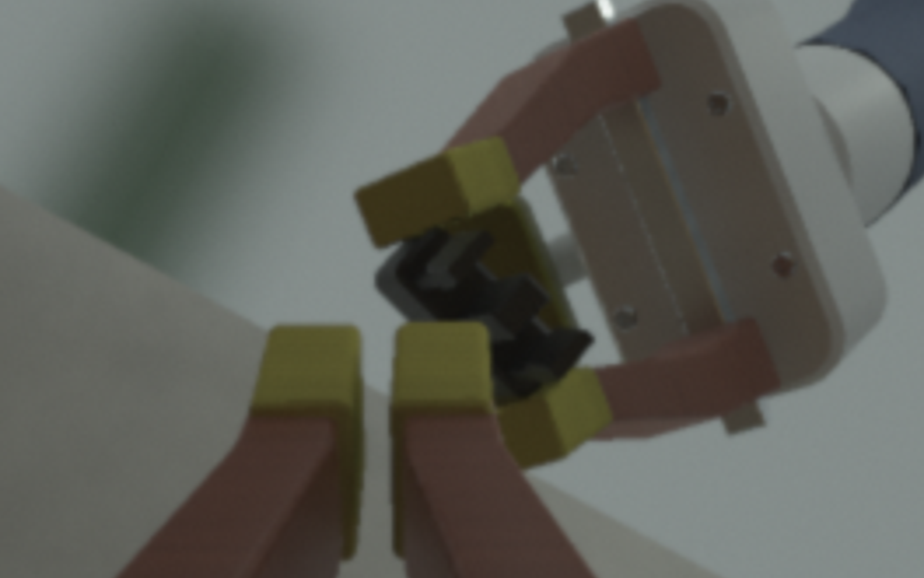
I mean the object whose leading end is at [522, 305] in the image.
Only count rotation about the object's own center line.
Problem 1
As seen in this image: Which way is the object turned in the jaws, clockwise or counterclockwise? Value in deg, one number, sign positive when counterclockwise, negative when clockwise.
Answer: 25.1
